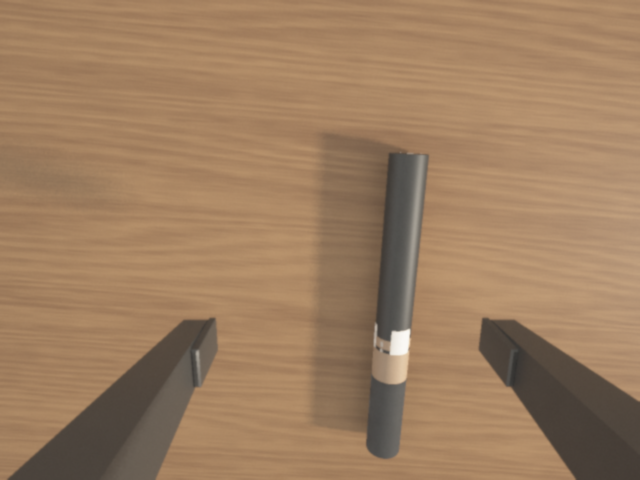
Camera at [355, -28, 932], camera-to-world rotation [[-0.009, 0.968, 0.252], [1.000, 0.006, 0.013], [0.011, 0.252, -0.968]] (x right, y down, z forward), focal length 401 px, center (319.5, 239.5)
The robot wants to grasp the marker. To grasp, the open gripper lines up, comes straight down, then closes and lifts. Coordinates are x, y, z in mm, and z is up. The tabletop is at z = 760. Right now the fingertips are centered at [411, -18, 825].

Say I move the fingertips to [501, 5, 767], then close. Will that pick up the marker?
Yes.

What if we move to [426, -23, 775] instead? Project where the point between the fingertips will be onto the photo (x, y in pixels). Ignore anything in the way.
[327, 309]

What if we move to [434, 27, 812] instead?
[476, 377]

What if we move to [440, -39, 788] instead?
[287, 355]

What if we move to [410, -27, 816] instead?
[318, 318]

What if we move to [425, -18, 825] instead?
[347, 376]
